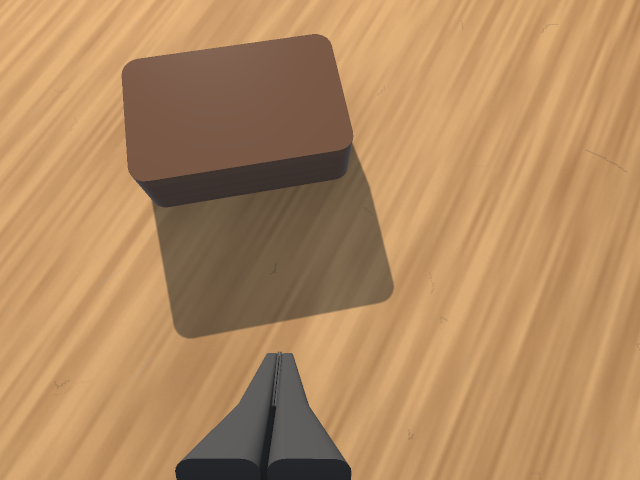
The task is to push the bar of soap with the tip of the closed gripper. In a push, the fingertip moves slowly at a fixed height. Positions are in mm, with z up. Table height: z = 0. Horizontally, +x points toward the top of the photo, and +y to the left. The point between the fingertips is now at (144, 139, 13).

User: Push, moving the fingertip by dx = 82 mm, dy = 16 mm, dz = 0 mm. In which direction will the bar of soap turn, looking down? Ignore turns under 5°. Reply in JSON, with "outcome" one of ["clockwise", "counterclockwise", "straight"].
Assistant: {"outcome": "straight"}

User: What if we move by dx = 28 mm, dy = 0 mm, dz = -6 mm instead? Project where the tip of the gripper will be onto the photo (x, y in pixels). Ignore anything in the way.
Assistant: (282, 286)

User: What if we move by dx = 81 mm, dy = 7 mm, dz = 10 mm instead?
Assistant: (266, 134)

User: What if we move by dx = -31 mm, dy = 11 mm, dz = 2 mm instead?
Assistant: (239, 475)

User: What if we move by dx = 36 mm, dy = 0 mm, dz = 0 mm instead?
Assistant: (283, 261)
